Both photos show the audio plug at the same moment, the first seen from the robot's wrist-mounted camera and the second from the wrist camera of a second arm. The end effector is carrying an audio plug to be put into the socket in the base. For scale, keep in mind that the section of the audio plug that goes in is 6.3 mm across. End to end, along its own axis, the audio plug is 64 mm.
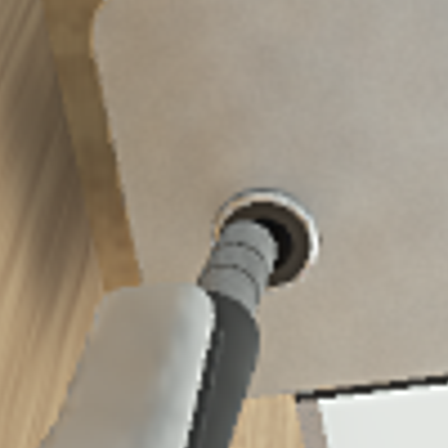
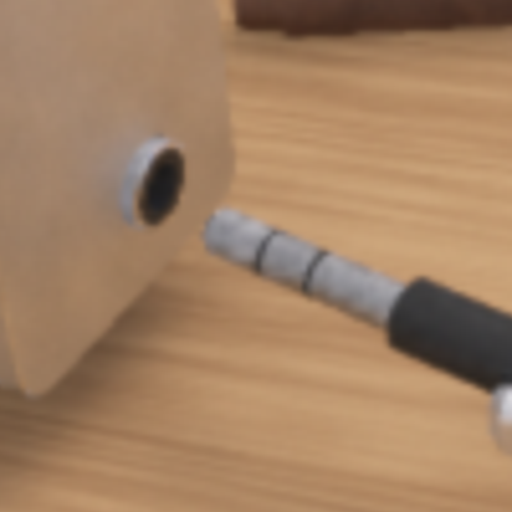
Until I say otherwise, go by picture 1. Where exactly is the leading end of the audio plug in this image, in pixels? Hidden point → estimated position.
(246,248)
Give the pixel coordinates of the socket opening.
(264,244)
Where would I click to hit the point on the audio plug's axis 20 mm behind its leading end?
(221,306)
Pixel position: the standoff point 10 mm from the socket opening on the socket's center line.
(255,278)
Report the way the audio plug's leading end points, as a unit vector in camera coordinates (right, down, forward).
[0.03, -0.24, 0.97]
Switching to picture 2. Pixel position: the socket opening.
(162,187)
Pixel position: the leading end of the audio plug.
(213,228)
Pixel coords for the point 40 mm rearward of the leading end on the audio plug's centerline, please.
(478,344)
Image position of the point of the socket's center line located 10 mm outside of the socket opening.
(227,208)
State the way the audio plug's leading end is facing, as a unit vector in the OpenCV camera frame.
[-0.77, -0.40, 0.50]
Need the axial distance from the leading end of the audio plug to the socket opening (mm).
10.4 mm
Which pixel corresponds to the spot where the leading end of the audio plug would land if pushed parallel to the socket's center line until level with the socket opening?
(146,205)
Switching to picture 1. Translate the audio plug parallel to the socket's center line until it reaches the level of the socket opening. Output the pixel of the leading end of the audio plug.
(255,214)
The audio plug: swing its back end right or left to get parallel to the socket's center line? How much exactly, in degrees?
right, 2.4°
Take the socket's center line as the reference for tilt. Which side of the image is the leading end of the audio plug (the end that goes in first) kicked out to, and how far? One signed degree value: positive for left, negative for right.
-2.4°
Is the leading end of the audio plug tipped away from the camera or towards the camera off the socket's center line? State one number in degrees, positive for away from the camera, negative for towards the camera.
+5.2
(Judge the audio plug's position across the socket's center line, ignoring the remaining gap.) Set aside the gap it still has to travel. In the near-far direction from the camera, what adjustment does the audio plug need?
Move it farther from the camera.
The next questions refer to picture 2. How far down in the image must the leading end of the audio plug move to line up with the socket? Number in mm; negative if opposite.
-2.9
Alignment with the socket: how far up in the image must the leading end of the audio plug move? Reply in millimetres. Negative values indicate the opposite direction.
+2.9
